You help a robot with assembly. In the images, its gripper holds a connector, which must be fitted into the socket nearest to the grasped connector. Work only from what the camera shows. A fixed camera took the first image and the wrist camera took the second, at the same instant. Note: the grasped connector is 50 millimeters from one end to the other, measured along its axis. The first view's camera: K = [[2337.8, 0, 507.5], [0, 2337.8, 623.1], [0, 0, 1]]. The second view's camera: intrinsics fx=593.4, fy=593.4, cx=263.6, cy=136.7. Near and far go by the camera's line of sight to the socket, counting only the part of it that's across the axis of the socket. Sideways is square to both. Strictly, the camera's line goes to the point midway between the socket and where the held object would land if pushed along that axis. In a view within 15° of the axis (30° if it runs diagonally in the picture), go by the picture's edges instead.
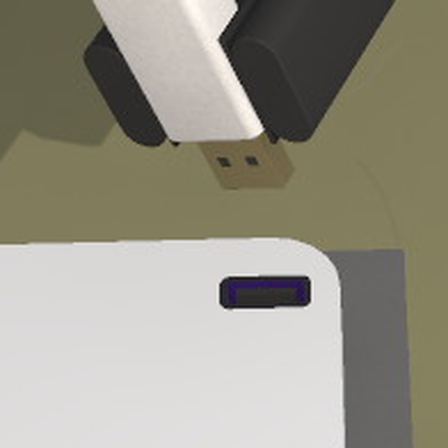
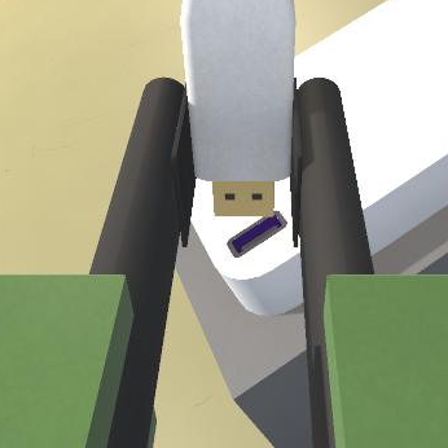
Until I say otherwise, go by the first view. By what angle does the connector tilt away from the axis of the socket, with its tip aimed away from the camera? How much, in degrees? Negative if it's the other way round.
-10

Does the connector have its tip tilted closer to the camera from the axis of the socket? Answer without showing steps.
Yes

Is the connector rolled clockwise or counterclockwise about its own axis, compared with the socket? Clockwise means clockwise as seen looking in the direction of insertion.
Clockwise

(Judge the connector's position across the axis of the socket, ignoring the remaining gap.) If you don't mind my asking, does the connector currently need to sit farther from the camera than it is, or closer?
closer
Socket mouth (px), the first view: [265, 292]
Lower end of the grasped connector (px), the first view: [259, 180]
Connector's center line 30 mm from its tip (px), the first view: [176, 24]
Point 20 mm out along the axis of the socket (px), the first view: [257, 201]
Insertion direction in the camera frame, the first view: [-0.02, 0.58, 0.81]
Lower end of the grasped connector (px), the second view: [244, 209]
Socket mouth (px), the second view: [256, 233]
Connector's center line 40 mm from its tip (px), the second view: [239, 31]
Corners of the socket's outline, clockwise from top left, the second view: [230, 242], [274, 213], [283, 224], [238, 254]
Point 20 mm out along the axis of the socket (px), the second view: [220, 173]
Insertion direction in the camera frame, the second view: [0.37, 0.72, 0.58]
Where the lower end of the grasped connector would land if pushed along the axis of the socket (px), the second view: [272, 257]
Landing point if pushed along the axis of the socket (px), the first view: [265, 251]
